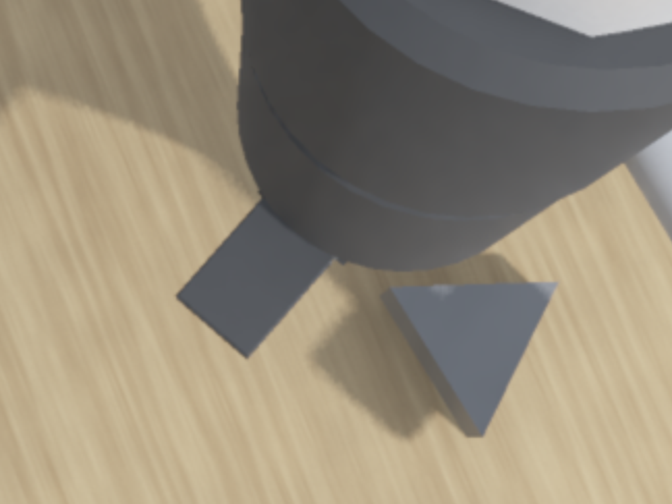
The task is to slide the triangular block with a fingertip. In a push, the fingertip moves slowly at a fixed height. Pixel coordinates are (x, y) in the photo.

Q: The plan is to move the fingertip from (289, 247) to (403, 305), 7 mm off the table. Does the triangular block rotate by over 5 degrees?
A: No
